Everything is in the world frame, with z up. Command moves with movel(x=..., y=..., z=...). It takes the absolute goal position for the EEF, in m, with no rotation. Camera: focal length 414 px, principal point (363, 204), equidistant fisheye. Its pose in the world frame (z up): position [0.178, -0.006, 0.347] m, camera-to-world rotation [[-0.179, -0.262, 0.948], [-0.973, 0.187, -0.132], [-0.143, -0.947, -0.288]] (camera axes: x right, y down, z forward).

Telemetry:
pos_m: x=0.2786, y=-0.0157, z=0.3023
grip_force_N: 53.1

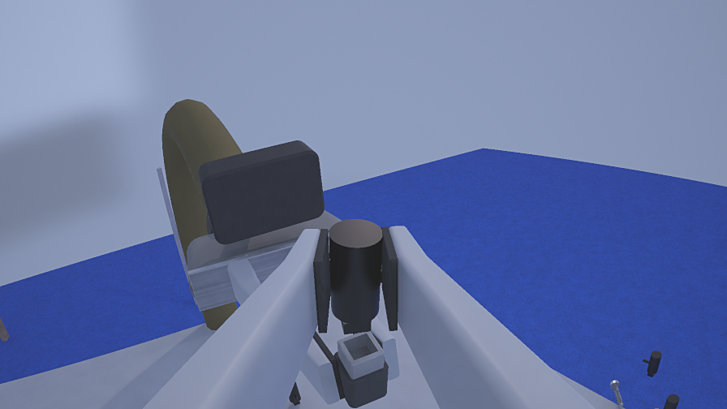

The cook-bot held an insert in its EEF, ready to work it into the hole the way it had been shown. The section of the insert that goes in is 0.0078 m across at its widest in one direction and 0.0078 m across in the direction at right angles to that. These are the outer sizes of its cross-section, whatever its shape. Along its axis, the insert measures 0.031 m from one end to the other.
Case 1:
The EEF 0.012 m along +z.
movel(x=0.2786, y=-0.0157, z=0.3143)
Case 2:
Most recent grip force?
53.1 N
